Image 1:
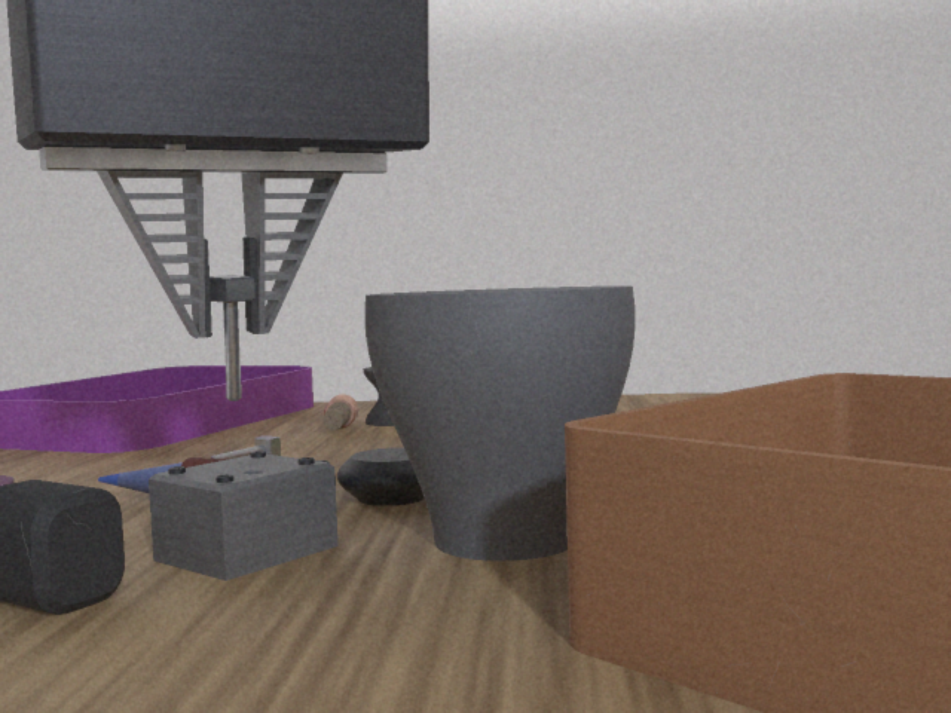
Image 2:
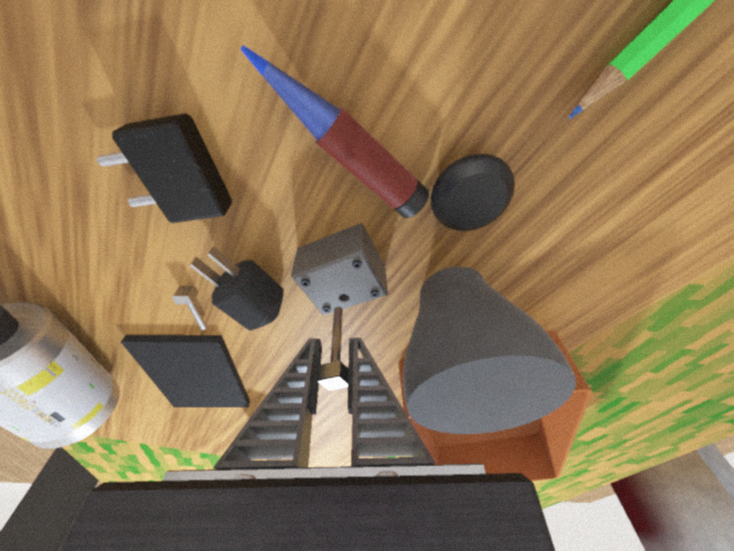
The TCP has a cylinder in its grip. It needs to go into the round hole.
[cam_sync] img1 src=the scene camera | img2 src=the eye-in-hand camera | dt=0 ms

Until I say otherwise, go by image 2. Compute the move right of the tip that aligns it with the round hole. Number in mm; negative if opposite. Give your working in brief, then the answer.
Tip at (338, 308), round hole at (344, 298)
Gap along the axis ≈ 18.6 mm
Pushed straight in, it lands at (340, 279)
Its miss has a component of 4.8 px left
Scale that way ≈ 1.98 px/mm
Offset = 4.8 / 1.98 = 2.4 mm
So: +2.4
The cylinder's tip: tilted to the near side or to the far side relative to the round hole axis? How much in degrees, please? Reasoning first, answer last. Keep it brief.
If it were straight, the cylinder would be seen about 48° from end-on
It's seen about 53° from end-on
Its rear end leans 53 - 48 = 5° to the far side, so its tip points to the near side
So: near side, 5°
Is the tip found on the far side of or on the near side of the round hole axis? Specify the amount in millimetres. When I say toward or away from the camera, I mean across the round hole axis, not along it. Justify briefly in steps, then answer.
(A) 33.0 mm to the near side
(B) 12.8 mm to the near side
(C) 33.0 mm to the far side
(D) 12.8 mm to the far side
Image 2: tip at (338, 308), round hole at (344, 298)
Image 1: tip at (234, 400), round hole at (254, 472)
Let g be the gap along the axis, d the offset away from image 2's camera, and s the offset to the right in image 2
s ≈ -2.4 mm
In image 2 it looks 4.6 mm out along the axis: 0.72 g + 0.69 d + 0.01 s = 4.6
In image 1 it looks 20.5 mm out along the axis: 0.98 g - 0.18 d + 0.03 s = 20.5
Solving: g = 18.6 mm, d = -12.8 mm
So: B
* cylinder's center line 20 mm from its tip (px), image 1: (231, 329)
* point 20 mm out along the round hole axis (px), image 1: (250, 398)
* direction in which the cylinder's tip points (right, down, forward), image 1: [0.00, 0.98, 0.18]
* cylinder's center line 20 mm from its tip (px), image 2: (336, 348)
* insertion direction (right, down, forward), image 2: [-0.02, -0.67, 0.74]
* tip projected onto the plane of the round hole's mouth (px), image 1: (237, 465)
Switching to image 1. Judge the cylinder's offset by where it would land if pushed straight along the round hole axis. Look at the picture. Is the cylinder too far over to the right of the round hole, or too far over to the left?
left
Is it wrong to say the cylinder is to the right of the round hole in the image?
Yes
